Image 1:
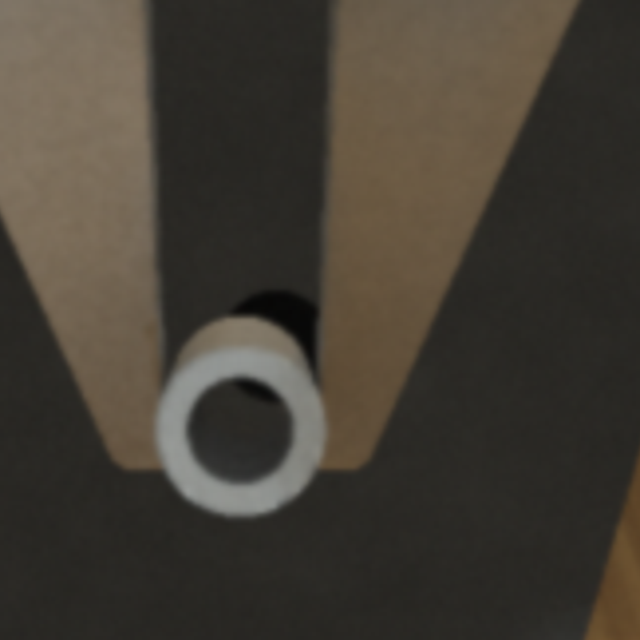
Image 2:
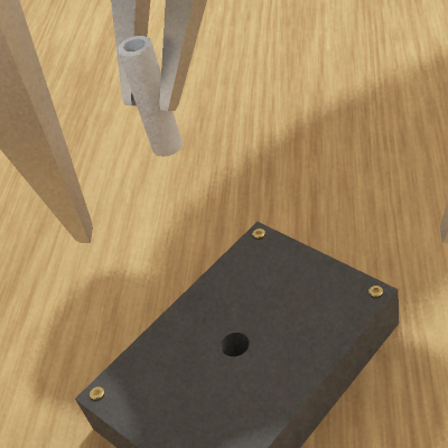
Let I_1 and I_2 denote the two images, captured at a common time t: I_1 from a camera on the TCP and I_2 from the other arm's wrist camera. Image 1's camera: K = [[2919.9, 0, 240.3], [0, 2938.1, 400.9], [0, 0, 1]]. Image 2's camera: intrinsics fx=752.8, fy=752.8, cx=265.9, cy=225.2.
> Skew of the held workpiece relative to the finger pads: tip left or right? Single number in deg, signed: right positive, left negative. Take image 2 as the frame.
0.1
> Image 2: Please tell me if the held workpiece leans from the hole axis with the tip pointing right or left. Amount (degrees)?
right, 1.0°
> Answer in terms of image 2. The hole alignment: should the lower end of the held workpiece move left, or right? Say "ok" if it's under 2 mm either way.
right
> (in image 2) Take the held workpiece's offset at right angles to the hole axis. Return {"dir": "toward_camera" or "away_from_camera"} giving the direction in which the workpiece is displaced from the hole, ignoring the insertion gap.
{"dir": "away_from_camera"}
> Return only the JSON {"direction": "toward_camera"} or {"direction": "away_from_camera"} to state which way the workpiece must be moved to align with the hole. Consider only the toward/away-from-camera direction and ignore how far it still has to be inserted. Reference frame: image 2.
{"direction": "toward_camera"}
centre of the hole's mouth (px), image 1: (276, 346)
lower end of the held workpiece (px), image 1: (241, 387)
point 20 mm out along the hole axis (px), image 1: (279, 352)
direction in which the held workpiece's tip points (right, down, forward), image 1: [0.00, -0.07, 1.00]
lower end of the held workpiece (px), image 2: (167, 146)
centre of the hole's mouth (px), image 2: (234, 344)
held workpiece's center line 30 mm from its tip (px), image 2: (135, 47)
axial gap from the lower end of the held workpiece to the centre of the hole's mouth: 0.087 m
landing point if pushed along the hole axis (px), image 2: (226, 342)
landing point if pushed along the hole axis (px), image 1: (241, 349)
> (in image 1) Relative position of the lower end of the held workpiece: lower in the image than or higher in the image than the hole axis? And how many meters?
0.000 m
